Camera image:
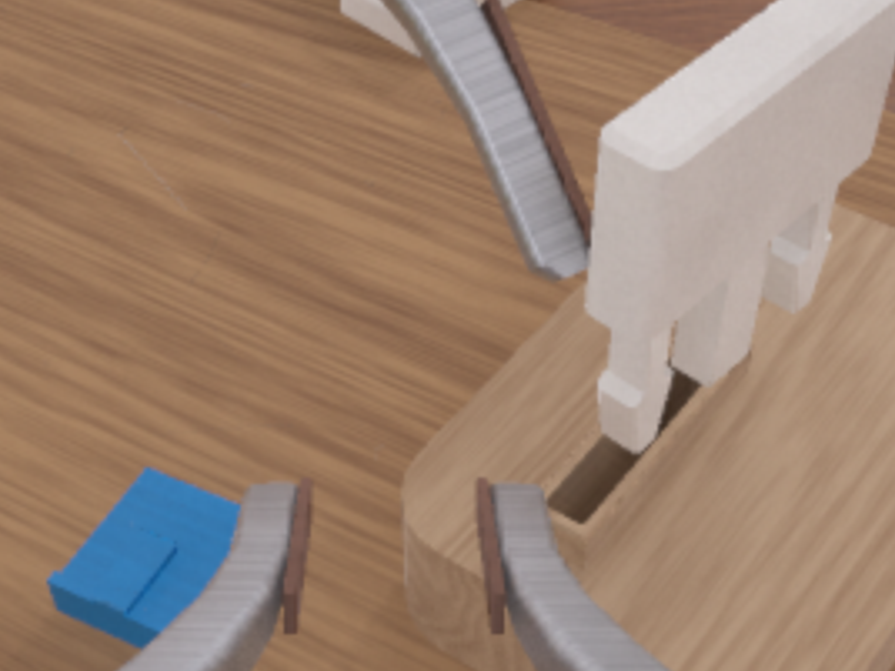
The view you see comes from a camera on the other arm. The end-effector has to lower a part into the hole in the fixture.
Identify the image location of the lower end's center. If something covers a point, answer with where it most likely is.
x=709, y=362

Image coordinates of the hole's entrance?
x=643, y=420

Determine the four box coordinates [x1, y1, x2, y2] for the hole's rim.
[542, 325, 737, 526]

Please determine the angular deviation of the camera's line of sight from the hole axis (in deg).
42 degrees

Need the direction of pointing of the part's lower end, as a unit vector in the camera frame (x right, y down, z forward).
[0.03, 0.64, 0.77]

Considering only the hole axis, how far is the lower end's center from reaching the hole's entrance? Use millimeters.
17 mm

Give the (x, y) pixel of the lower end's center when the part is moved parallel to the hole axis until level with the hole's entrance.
x=691, y=458

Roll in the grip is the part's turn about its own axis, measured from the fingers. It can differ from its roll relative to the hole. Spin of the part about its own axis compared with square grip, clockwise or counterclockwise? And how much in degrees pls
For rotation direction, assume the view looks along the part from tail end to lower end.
counterclockwise, 21 degrees

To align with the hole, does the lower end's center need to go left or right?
left

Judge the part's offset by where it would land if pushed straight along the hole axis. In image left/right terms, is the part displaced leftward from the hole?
No

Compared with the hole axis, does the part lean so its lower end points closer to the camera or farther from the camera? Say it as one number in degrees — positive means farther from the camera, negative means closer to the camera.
0

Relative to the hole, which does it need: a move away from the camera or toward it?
away

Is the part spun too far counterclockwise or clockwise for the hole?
Clockwise

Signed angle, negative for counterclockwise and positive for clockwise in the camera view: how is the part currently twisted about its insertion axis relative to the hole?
7°
